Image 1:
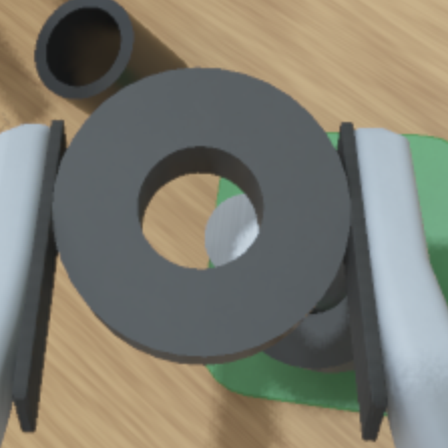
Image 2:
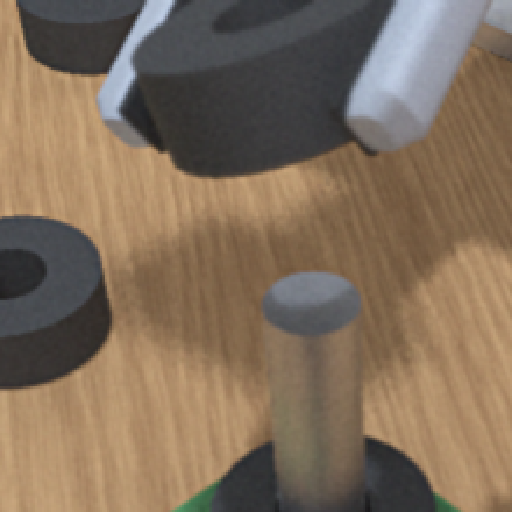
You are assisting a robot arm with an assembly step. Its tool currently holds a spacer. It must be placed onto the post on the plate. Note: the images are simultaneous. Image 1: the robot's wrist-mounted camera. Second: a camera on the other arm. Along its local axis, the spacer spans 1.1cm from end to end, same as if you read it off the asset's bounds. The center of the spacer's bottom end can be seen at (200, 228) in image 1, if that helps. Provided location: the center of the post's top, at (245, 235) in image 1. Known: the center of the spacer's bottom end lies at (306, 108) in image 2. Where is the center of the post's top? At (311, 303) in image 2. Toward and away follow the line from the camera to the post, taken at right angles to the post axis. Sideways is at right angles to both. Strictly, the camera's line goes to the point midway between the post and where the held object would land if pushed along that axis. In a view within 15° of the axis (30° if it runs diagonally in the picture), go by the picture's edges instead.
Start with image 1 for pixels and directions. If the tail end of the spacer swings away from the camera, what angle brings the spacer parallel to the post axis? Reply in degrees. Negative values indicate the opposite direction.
18
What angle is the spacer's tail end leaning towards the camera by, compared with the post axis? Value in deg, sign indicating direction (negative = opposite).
18
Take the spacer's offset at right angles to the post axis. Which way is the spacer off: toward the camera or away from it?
Toward the camera, 3.6 mm.
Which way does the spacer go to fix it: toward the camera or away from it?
Away from the camera, 3.6 mm.
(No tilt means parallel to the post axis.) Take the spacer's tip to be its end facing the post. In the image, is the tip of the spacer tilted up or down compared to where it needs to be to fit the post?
down
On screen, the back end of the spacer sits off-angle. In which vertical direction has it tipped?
Up
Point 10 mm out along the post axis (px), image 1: (218, 220)
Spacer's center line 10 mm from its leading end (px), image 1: (200, 208)
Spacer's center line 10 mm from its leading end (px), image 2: (272, 11)
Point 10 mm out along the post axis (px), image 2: (307, 229)
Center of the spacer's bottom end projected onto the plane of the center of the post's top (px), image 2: (315, 280)
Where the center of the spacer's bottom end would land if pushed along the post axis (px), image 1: (261, 260)
